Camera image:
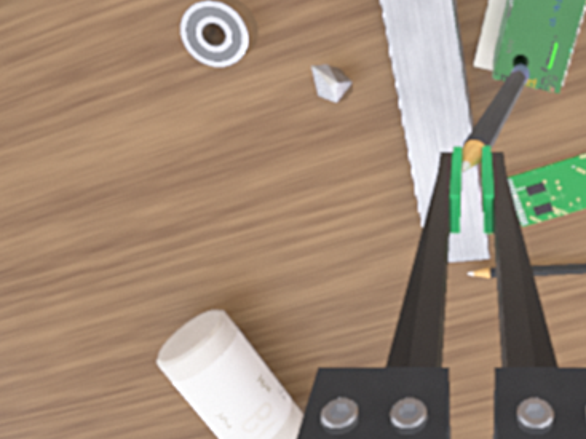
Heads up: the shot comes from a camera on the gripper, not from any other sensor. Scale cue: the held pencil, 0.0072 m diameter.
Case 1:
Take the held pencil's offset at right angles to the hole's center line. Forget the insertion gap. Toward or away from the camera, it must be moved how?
Away from the camera
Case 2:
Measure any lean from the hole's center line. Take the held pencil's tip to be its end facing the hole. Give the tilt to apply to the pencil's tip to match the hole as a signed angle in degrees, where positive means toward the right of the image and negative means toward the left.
-8.1°
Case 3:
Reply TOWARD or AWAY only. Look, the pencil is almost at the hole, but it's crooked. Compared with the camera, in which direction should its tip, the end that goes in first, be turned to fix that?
TOWARD
